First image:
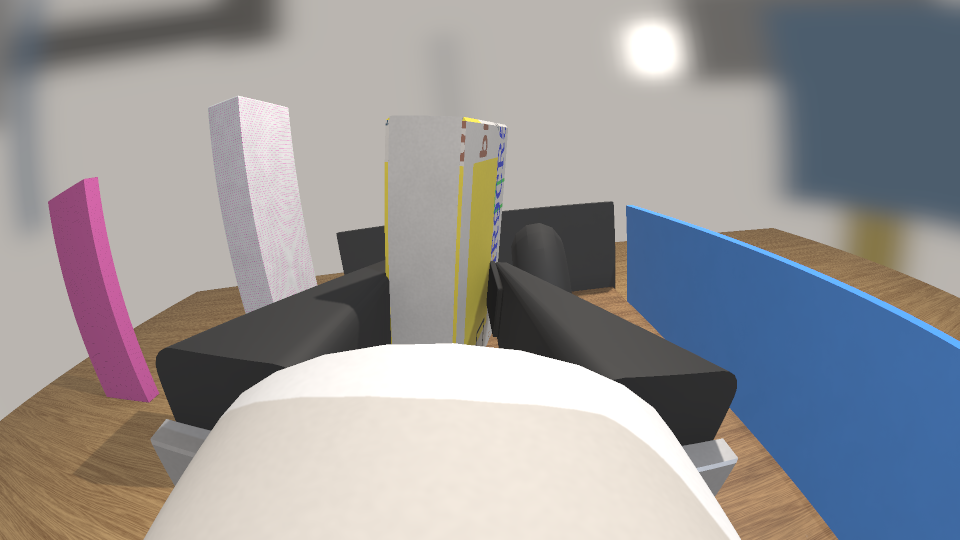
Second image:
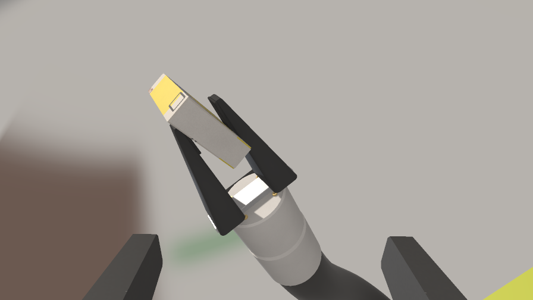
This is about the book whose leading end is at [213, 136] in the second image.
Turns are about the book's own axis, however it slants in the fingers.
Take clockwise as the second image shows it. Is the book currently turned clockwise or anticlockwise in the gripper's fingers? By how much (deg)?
Anticlockwise, 17°
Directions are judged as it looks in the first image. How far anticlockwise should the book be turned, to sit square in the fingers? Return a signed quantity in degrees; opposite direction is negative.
+17
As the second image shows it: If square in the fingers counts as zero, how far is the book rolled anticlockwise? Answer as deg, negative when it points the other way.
+17
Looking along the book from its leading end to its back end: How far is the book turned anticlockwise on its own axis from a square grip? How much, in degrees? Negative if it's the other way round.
+17
